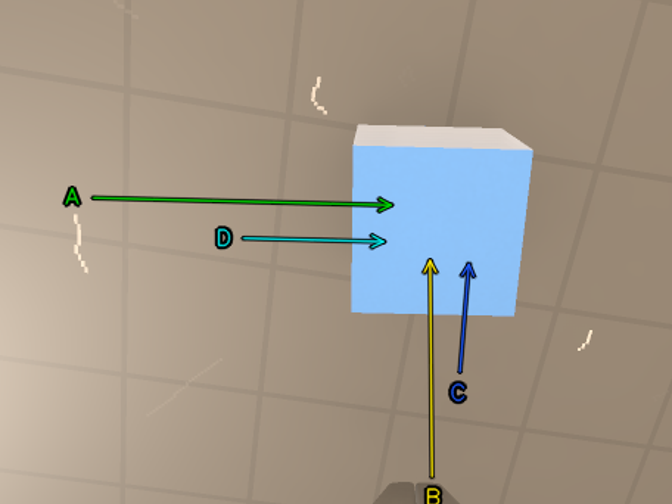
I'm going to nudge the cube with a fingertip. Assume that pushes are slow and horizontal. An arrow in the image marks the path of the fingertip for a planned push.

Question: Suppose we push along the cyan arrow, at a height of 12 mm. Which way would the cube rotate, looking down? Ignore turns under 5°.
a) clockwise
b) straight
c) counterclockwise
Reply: c
